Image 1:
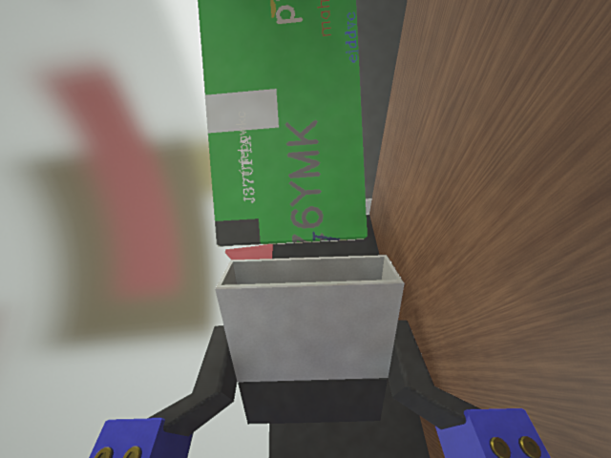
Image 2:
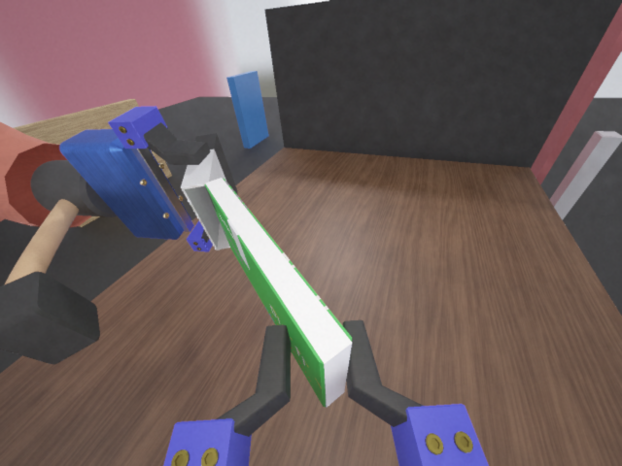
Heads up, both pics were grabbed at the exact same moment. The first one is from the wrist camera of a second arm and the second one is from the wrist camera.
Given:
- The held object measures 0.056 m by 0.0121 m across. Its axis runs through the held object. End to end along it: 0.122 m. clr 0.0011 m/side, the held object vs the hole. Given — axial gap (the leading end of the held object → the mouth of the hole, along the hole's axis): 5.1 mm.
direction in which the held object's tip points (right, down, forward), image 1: [0.06, 1.00, 0.05]
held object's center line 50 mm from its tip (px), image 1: (284,112)
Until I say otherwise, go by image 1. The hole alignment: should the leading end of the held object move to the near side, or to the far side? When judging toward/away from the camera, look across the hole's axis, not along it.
near side
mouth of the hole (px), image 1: (308,269)
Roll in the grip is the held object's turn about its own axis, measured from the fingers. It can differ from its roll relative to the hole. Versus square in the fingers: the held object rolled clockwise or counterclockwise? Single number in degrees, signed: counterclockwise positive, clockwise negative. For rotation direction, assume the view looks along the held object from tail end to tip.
1
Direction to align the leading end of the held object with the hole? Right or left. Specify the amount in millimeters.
right, 6 mm
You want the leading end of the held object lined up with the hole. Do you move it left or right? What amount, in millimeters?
right, 6 mm
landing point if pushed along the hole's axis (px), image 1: (293,252)
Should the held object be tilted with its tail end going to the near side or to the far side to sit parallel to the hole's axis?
near side
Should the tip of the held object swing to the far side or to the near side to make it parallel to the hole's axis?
far side
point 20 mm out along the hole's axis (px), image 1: (307,217)
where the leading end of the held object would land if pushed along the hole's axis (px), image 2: (227,211)
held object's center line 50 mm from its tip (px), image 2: (256,261)
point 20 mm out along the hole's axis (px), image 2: (210,240)
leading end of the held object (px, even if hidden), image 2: (227,215)
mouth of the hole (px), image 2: (212,221)
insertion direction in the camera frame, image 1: [0.03, 0.91, 0.42]
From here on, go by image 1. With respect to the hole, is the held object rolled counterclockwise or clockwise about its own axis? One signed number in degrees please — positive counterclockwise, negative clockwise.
-2
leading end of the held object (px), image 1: (292,241)
